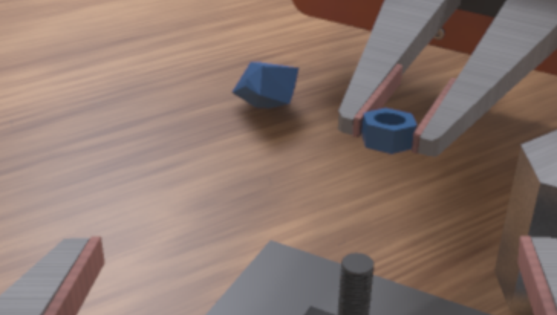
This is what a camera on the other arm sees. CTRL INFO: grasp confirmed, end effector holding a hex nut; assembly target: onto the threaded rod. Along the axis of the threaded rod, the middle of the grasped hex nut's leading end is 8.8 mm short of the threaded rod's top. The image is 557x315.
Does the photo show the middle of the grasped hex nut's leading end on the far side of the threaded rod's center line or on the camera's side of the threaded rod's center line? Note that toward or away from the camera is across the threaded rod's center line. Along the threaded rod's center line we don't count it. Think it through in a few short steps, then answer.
Leading end at [387, 143], threaded rod at [357, 262]
Gap along the axis ≈ 8.8 mm
Pushed straight on, it lands at [384, 171]
Its miss has a component of 93.3 px away from the camera
Scale that way ≈ 2.39 px/mm
Offset = 93.3 / 2.39 = 39.0 mm
Final answer: far side
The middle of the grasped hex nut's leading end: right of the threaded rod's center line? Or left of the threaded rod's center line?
right
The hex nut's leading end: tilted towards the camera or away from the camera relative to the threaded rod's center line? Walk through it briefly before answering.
Leading end at [387, 143]
10 mm back along its center line: [391, 107]
If it were straight, that would be at [391, 109]
The difference has a component of 2.9 px away from the camera
At about 1.97 px/mm, that's 2.9 / 1.97 = 1.5 mm
Its top leans asin(1.5 / 10) = 9° that way, so its leading end points towards the camera
Final answer: towards
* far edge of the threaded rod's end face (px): [359, 252]
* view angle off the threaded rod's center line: 50°
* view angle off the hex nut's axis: 66°
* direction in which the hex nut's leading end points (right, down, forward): [-0.08, 0.87, 0.48]
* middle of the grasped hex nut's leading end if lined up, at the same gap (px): [360, 232]
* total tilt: 8°
